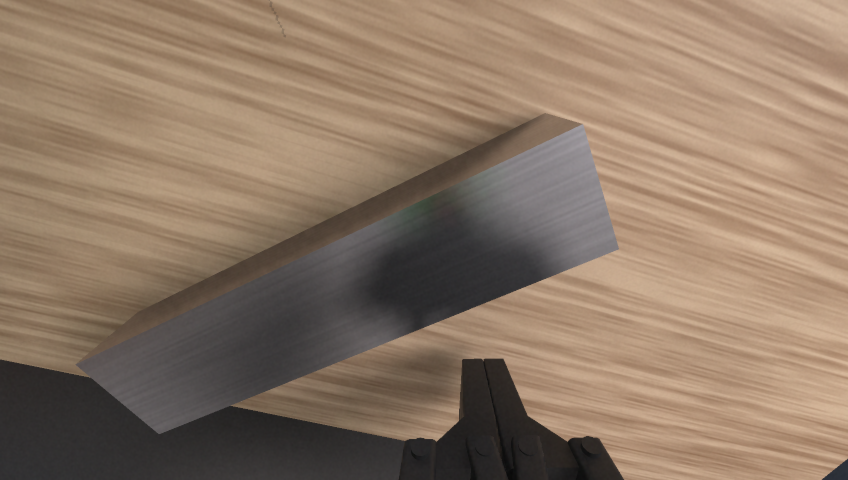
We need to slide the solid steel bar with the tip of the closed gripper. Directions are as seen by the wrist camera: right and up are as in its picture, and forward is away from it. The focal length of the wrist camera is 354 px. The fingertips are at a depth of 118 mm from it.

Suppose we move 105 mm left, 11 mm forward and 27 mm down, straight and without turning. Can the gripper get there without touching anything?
Yes
